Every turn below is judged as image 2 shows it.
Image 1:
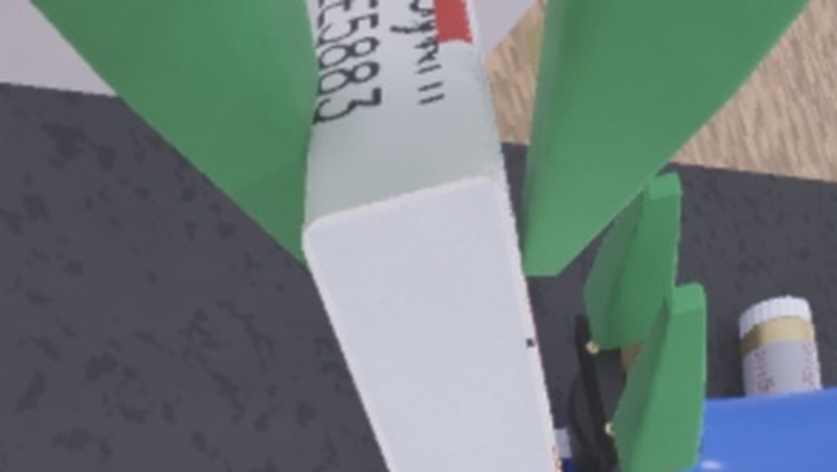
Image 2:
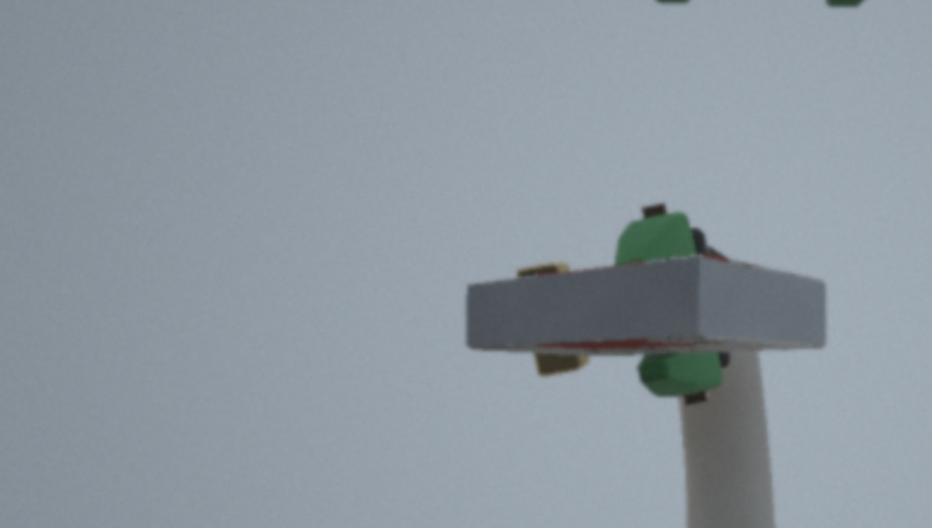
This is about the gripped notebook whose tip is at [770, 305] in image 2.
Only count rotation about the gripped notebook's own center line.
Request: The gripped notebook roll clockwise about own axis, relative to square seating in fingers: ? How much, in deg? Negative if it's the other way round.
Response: 14
